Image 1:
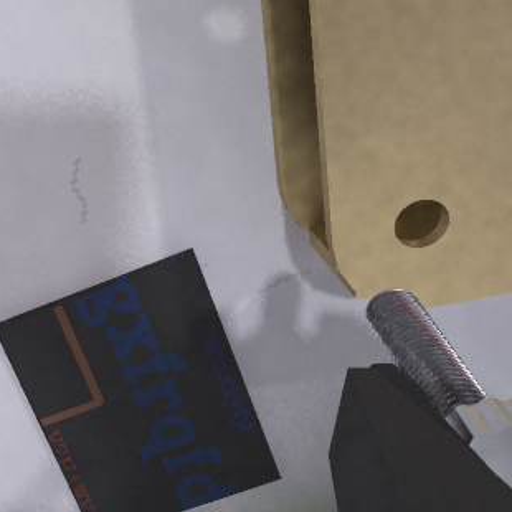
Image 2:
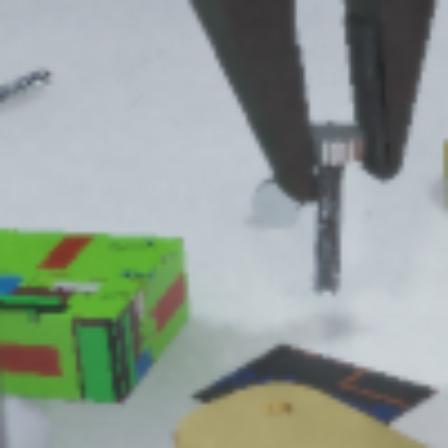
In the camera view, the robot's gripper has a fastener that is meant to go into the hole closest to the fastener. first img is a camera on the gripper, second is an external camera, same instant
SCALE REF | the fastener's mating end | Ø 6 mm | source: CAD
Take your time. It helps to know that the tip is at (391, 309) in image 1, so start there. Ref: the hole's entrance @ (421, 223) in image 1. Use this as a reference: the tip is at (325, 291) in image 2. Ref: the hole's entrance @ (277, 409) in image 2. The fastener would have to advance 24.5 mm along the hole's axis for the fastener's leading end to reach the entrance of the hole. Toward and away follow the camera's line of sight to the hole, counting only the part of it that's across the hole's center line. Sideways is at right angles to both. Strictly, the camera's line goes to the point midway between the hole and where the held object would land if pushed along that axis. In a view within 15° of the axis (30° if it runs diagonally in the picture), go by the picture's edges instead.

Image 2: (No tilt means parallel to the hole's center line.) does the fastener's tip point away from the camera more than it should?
no

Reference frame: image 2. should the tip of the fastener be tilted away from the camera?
yes

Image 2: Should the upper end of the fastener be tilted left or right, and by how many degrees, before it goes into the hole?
Left, 6 degrees

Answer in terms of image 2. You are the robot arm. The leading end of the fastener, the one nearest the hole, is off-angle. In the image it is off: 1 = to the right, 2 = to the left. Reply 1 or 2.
2

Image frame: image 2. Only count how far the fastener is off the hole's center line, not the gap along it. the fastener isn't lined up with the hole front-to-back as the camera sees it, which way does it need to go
forward, toward the camera

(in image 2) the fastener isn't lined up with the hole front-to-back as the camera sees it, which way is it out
back, away from the camera
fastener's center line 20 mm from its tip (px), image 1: (451, 399)
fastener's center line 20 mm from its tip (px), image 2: (328, 203)
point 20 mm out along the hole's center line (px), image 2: (270, 326)
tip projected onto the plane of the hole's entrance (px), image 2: (332, 392)
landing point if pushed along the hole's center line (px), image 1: (318, 227)
